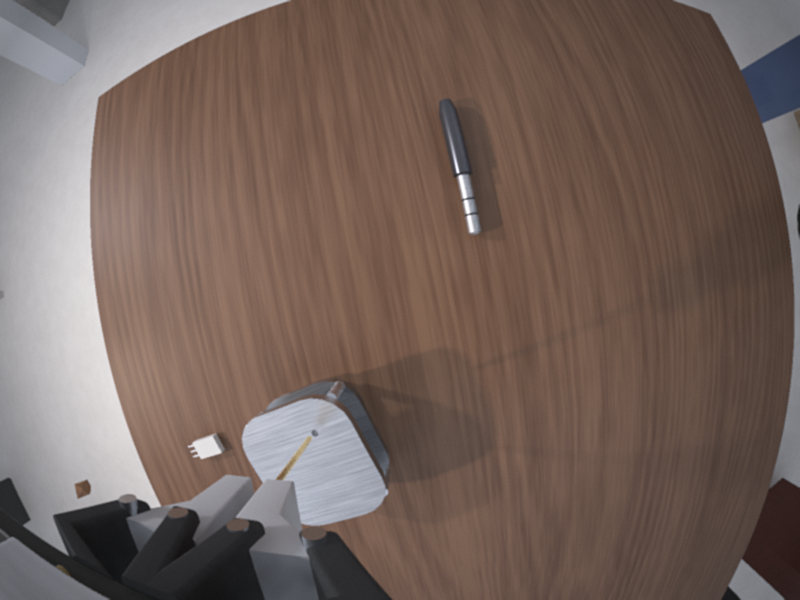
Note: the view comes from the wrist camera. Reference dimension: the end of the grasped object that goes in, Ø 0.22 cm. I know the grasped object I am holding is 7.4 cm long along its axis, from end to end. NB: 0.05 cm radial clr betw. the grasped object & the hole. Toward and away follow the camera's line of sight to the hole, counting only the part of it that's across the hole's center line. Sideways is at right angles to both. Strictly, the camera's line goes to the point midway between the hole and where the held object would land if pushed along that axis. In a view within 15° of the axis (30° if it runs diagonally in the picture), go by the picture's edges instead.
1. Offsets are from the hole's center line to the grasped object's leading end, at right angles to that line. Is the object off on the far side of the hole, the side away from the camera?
No
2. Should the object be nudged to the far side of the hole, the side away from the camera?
Yes
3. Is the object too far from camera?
No
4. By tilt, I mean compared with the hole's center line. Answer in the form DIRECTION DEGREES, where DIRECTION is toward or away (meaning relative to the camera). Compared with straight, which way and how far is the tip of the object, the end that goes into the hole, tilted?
away 6
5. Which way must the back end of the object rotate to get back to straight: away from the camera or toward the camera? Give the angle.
Away from the camera, 6°
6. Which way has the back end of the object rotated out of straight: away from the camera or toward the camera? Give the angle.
Toward the camera, 6°
